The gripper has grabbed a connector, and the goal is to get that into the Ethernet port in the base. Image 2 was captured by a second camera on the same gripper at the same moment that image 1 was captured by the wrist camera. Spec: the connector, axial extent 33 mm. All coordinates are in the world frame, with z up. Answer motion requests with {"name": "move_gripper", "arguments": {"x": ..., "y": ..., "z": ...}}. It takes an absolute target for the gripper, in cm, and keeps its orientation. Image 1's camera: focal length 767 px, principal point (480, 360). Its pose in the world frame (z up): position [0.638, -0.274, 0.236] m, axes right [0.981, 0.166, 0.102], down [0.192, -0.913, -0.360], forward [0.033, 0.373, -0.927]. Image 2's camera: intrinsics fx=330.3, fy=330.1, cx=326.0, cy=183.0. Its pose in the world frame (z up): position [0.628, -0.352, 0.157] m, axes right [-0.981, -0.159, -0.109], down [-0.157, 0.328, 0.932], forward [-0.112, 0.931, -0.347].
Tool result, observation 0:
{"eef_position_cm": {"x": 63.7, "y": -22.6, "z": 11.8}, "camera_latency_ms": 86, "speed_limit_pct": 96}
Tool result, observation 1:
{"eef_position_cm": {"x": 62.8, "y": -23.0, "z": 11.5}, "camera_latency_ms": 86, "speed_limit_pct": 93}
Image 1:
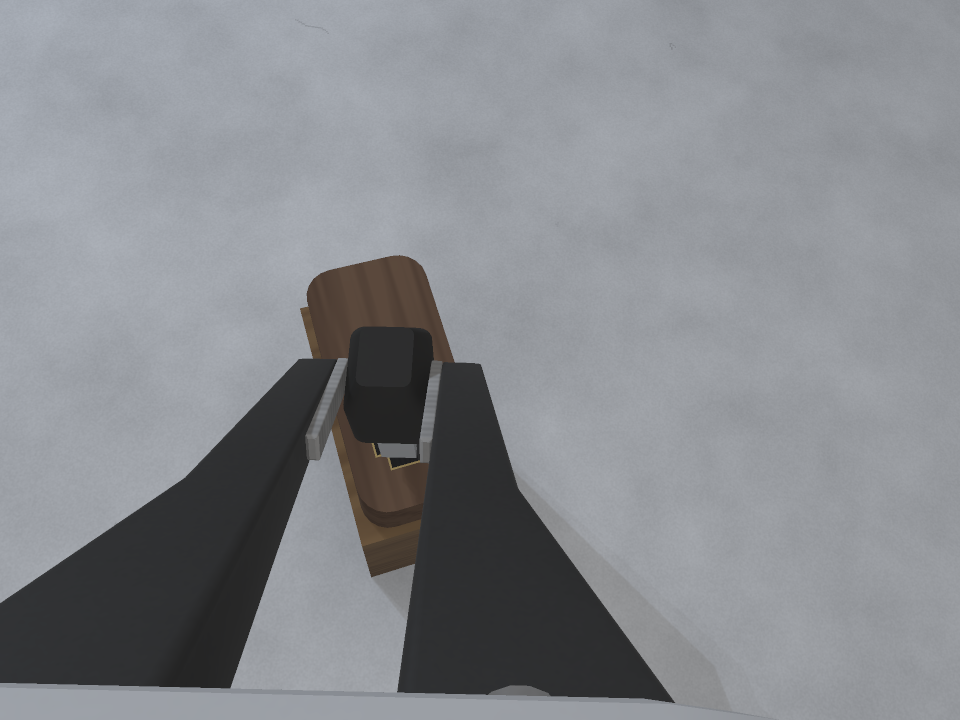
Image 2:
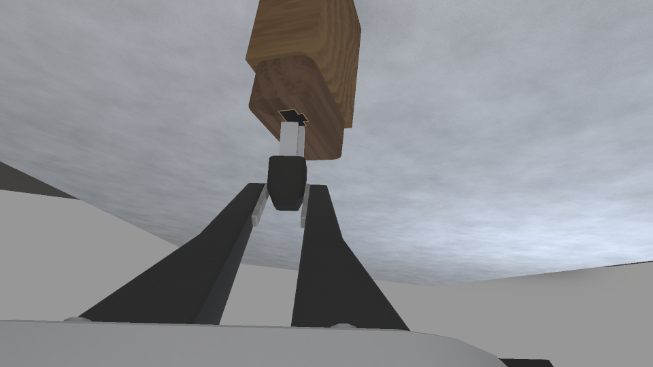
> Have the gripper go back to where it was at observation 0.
{"name": "move_gripper", "arguments": {"x": 63.7, "y": -22.6, "z": 11.8}}

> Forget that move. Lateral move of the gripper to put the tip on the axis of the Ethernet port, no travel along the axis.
{"name": "move_gripper", "arguments": {"x": 62.8, "y": -23.0, "z": 11.5}}
